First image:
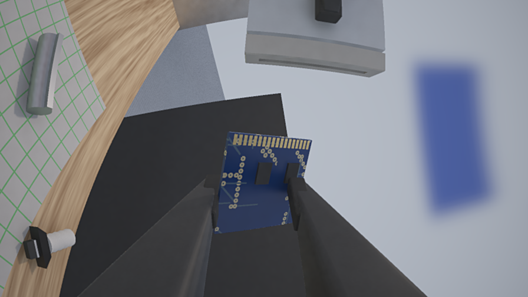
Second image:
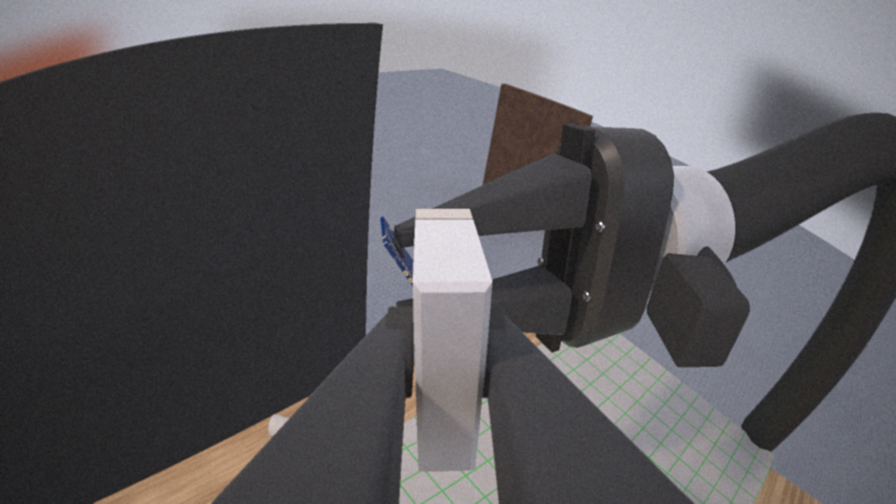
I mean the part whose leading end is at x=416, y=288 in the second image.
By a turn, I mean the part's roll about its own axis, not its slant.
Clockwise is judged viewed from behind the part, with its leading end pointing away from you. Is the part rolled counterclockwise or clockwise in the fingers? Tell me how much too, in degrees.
31° clockwise
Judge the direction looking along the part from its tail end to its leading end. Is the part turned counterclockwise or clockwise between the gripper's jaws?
Clockwise
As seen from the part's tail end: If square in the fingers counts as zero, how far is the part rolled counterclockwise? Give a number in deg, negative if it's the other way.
-31
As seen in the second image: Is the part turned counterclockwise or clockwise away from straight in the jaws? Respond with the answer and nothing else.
Counterclockwise
